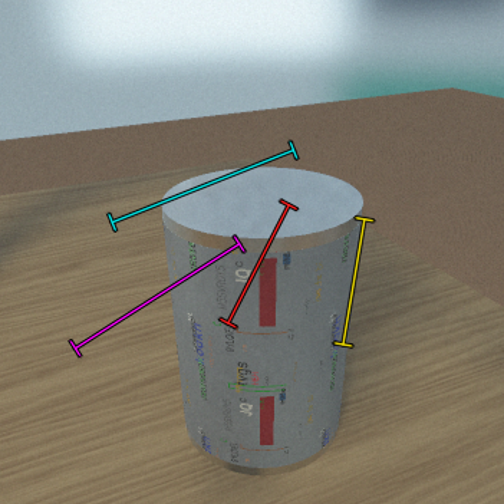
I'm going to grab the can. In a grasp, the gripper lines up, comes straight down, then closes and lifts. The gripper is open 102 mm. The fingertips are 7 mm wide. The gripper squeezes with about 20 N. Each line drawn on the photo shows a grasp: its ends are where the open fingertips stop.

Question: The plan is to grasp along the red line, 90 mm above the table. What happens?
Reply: It's held firmly, and lifts cleanly.
